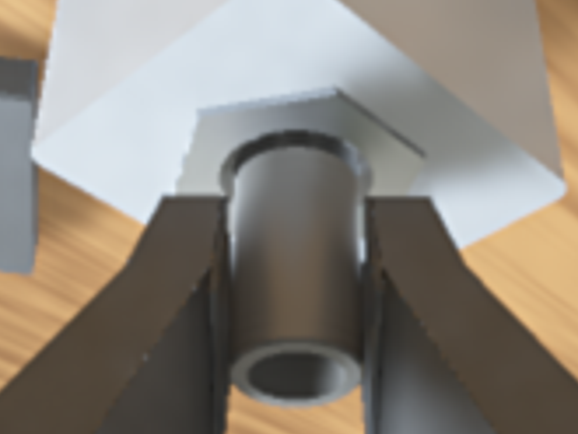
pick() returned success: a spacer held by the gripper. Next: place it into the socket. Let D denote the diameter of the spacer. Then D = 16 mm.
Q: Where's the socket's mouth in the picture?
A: [296, 180]

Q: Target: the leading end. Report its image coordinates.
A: [296, 187]

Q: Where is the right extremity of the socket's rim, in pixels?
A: [359, 181]

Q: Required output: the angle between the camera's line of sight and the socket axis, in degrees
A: 51 degrees

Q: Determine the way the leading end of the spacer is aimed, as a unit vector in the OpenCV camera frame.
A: [0.00, -0.80, 0.60]

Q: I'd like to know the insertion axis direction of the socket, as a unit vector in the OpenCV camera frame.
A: [0.00, -0.80, 0.60]

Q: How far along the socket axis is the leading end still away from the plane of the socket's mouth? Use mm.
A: 1.1 mm

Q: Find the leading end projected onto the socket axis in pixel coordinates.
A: [296, 187]

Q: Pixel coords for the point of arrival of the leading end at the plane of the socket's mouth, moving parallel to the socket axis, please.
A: [296, 180]

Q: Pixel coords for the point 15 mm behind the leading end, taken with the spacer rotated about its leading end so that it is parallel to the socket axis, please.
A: [295, 283]

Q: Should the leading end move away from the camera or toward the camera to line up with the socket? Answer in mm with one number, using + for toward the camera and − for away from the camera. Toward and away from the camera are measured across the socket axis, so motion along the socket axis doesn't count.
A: 0.0
